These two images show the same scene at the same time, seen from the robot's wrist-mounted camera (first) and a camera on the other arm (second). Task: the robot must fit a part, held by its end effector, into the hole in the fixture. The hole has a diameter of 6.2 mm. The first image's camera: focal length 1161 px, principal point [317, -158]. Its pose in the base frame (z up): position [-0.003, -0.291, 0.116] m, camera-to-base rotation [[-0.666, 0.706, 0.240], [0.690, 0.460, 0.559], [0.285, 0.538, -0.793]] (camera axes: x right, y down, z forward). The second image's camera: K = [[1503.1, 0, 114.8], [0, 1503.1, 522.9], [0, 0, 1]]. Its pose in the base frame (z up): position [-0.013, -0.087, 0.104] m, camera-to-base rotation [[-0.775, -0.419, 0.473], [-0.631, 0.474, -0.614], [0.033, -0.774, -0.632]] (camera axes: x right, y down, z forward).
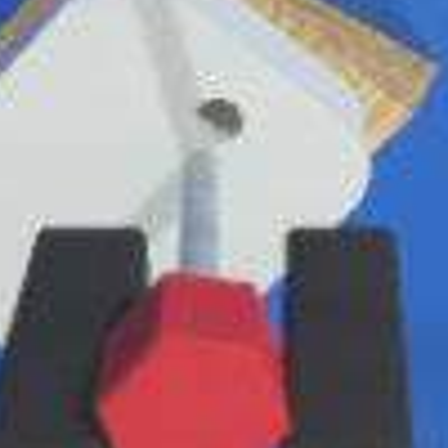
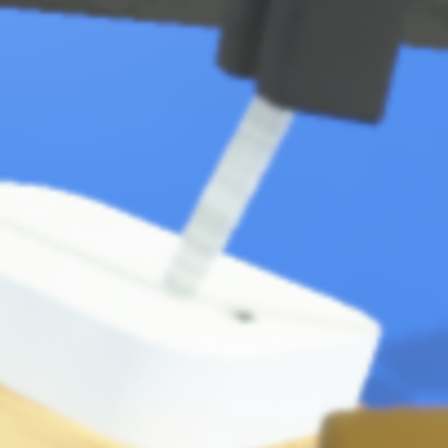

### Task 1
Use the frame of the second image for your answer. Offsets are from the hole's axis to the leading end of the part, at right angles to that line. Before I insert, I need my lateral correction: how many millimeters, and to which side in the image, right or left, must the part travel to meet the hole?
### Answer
6.7 mm, right

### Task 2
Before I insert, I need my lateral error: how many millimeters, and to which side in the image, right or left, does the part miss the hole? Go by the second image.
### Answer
6.7 mm, left
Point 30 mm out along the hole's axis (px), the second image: [318, 31]
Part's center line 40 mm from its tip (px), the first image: [195, 358]
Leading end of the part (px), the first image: [201, 168]
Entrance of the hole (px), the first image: [218, 120]

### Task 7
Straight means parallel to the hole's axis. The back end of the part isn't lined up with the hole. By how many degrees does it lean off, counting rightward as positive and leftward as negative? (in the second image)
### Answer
+12.1°

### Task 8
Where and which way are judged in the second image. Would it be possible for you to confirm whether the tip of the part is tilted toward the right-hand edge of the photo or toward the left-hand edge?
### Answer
It is tilted toward the left-hand edge.
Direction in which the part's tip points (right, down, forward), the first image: [-0.09, -0.15, 0.99]
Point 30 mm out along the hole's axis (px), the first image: [201, 296]
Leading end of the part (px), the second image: [176, 289]
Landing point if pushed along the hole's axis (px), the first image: [201, 165]
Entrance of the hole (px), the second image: [234, 314]
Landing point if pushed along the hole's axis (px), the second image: [175, 295]
